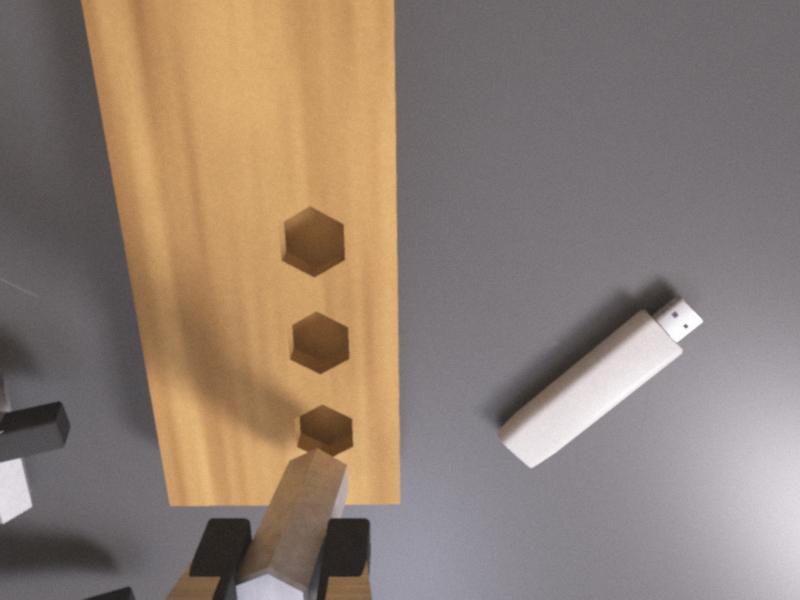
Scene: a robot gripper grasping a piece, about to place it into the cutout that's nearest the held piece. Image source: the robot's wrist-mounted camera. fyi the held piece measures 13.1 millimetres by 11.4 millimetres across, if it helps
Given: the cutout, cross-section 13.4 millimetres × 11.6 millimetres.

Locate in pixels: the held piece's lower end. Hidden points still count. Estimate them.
[319, 474]
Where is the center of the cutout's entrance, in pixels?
[324, 433]
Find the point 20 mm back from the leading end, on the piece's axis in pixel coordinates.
[291, 549]
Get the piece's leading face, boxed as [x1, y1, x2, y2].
[293, 450, 345, 498]
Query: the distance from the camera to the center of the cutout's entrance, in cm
13.3 cm
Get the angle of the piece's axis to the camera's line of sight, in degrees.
39°
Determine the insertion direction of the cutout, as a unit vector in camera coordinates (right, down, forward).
[0.00, -0.37, 0.93]
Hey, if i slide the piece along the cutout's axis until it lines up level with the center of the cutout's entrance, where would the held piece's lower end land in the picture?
[323, 453]
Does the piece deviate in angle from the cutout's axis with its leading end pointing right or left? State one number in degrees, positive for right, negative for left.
7
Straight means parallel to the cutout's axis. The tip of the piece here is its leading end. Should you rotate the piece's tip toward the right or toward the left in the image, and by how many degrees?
Toward the left, 7°
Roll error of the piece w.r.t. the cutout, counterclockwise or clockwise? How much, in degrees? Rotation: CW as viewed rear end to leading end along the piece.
Clockwise, 1°
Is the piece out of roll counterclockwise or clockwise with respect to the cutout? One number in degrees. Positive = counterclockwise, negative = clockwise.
-1
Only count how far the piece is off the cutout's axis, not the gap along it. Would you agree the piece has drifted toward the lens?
No
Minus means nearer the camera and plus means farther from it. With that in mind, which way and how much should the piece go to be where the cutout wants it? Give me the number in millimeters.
-4.8 mm
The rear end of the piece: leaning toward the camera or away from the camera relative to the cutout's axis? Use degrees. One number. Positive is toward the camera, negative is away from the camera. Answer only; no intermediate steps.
-1
